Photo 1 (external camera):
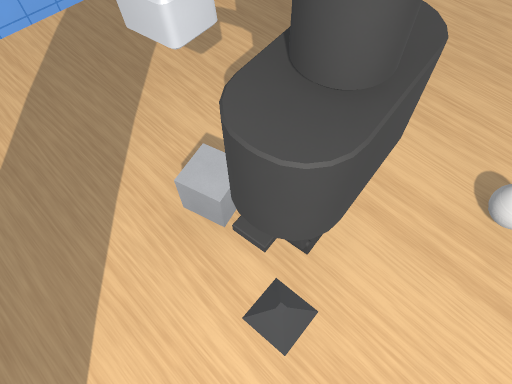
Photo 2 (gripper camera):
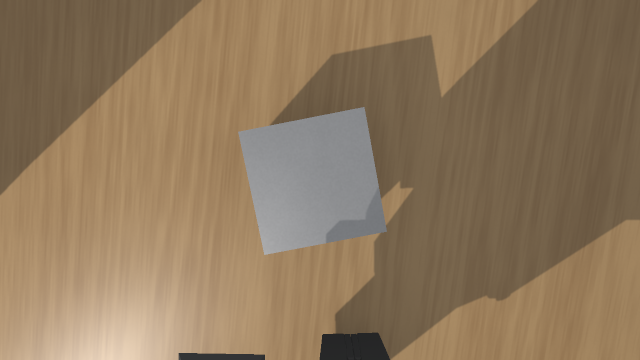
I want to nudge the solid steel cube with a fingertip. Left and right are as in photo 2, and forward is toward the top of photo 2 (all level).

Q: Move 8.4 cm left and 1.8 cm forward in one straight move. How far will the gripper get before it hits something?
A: All the way
